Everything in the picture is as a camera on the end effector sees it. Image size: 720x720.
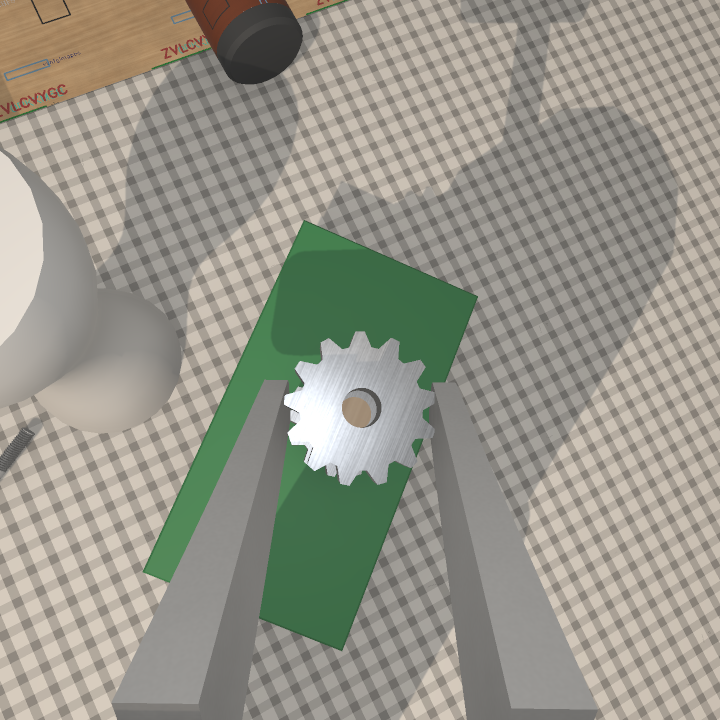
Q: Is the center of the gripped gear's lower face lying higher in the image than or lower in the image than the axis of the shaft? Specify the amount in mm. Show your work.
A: Leading end at (358, 409), shaft at (354, 414)
Gap along the axis ≈ 10.8 mm
Pushed straight on, it lands at (353, 411)
Its miss has a component of 2.2 px up in the image
Scale that way ≈ 3.37 px/mm
Offset = 2.2 / 3.37 = 0.7 mm
So: higher, 0.7 mm

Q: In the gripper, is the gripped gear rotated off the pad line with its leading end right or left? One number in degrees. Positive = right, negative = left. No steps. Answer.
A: -5
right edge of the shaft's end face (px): (371, 414)
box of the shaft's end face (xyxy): [337, 397, 371, 431]
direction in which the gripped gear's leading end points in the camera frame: [-0.10, 0.12, 0.99]
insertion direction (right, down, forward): [-0.12, 0.15, 0.98]
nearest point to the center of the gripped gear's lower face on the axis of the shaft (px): (358, 411)
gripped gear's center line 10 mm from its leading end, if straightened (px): (362, 406)
